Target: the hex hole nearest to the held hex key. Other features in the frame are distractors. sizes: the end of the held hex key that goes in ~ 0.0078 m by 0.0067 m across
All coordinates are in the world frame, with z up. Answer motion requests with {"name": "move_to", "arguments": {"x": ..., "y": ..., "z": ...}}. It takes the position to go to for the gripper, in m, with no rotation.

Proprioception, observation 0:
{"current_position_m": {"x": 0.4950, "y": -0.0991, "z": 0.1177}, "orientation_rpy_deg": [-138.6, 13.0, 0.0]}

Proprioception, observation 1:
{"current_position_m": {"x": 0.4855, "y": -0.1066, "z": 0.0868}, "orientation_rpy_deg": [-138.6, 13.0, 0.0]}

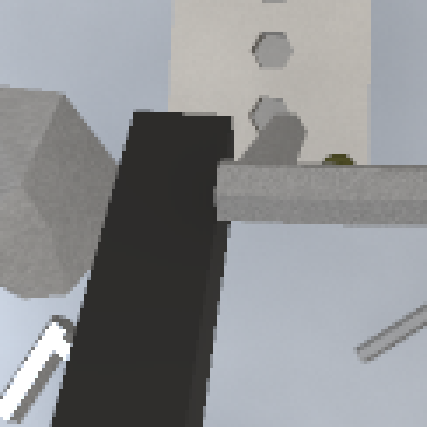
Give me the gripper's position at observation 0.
{"x": 0.4950, "y": -0.0991, "z": 0.1177}
